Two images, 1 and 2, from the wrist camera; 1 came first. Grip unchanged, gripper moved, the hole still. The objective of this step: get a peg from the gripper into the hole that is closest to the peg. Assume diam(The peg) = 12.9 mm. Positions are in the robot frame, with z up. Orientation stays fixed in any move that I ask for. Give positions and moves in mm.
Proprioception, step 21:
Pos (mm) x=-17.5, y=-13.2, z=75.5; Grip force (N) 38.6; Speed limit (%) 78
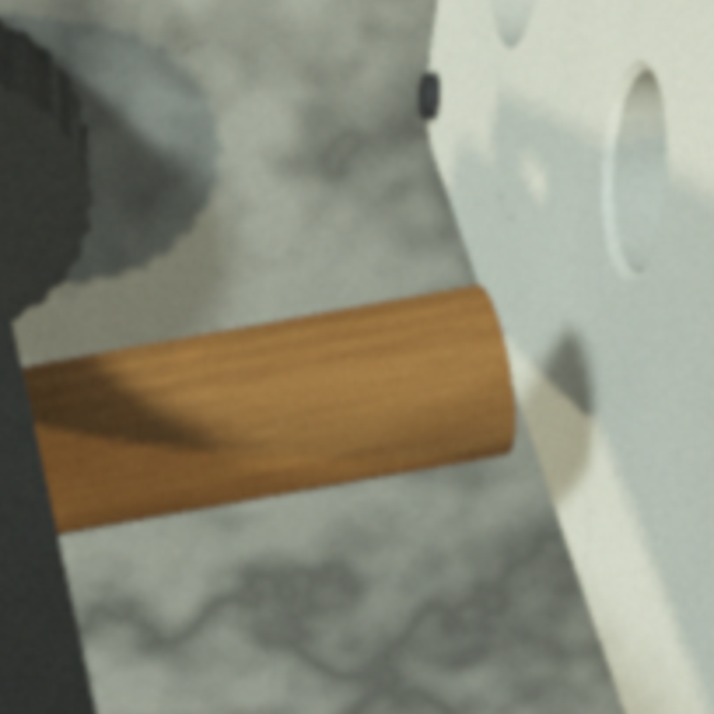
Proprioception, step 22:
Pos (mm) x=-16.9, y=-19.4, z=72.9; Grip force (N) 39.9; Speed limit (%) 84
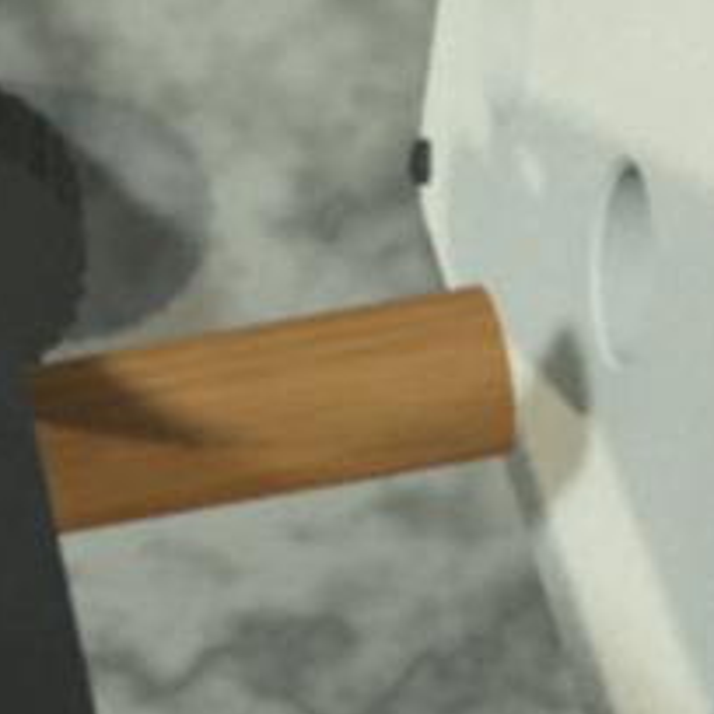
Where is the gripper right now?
x=-16.9, y=-19.4, z=72.9
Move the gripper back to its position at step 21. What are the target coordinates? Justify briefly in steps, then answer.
Now at x=-16.9, y=-19.4, z=72.9
Move by x=-0.6, y=6.2, z=2.6
x: -16.9 - 0.6 = -17.5
y: -19.4 + 6.2 = -13.2
z: 72.9 + 2.6 = 75.5
Answer: x=-17.5, y=-13.2, z=75.5
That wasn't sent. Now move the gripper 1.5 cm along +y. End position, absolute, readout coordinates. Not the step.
x=-16.9, y=-4.4, z=72.9
